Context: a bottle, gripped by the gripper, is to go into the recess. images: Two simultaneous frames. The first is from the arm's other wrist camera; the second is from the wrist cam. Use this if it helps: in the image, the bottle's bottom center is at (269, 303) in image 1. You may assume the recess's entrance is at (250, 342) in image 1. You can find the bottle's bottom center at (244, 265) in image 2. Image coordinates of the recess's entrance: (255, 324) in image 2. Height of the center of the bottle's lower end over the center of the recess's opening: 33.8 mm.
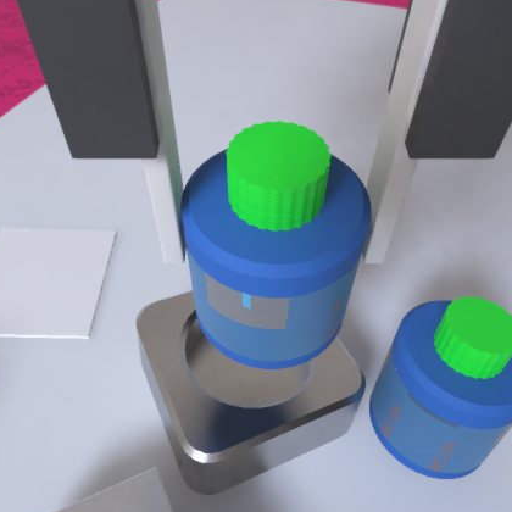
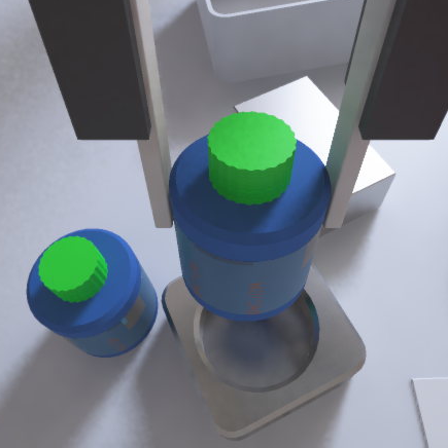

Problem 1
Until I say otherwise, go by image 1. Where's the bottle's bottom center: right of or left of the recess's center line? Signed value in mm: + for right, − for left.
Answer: +5
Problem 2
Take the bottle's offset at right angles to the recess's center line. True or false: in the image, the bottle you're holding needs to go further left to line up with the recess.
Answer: True
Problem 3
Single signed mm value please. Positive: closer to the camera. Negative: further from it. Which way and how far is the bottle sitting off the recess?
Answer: 10
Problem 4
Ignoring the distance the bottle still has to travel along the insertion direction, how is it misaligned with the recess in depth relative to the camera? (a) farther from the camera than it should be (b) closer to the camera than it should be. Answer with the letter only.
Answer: b
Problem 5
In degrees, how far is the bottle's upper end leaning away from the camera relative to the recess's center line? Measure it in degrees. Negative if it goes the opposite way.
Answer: -9
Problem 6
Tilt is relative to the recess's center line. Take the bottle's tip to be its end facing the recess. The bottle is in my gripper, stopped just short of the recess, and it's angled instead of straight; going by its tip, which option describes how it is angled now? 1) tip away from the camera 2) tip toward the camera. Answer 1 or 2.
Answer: 1
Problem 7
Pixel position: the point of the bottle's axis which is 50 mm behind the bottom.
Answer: (277, 177)
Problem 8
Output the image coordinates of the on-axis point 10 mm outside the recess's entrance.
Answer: (252, 324)
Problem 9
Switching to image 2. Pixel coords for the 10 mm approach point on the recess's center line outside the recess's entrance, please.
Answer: (255, 316)
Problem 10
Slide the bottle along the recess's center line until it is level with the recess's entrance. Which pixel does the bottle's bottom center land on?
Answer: (246, 297)
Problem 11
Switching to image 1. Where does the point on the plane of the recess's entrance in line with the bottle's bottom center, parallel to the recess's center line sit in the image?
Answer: (260, 369)
